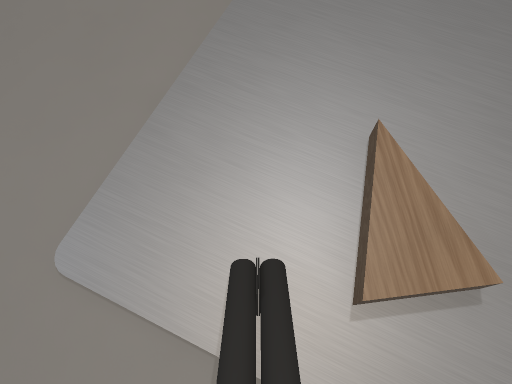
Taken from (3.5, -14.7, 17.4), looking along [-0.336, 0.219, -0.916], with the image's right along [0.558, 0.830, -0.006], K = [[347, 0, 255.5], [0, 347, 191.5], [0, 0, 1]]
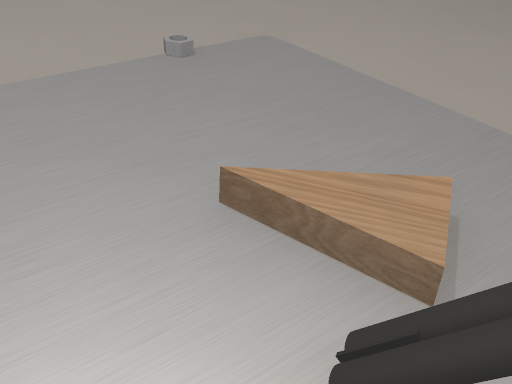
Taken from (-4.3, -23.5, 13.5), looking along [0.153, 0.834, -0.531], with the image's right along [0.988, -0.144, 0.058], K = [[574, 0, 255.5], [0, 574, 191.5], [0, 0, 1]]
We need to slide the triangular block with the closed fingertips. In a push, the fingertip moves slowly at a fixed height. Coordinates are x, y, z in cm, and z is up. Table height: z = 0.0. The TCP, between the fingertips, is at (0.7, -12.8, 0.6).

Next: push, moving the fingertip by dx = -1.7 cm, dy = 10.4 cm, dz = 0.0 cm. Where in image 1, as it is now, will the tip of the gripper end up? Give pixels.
(392, 139)

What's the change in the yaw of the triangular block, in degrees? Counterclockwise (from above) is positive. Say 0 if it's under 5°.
-26
